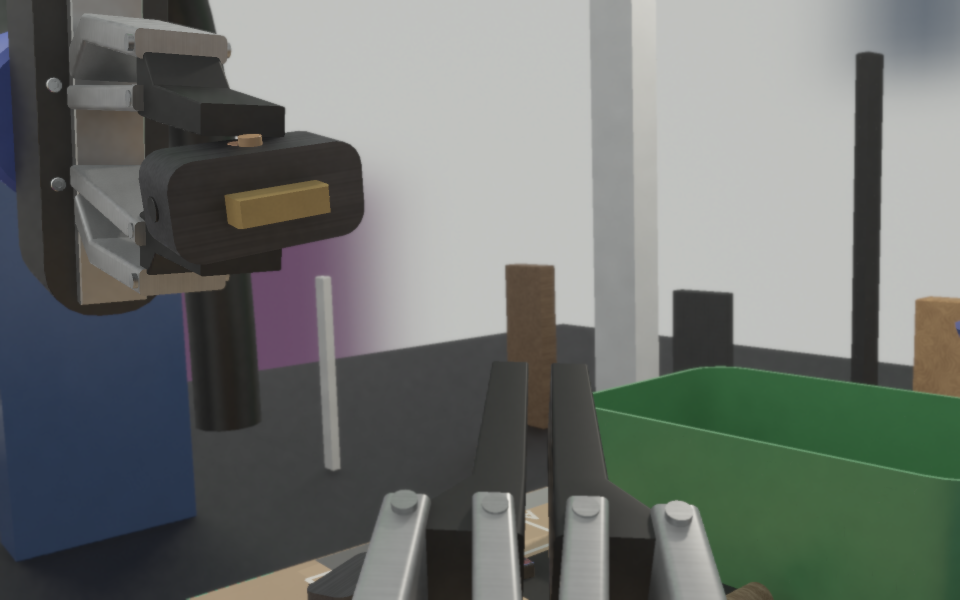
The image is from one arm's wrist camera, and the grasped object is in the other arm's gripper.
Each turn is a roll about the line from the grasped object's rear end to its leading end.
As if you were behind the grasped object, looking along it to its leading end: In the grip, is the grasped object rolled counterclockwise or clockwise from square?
Clockwise

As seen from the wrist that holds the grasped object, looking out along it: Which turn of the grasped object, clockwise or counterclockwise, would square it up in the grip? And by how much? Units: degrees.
Counterclockwise, 8°

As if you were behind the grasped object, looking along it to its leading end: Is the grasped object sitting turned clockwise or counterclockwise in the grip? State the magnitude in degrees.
Clockwise, 8°

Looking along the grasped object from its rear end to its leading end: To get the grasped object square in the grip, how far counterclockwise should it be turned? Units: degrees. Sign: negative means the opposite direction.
8
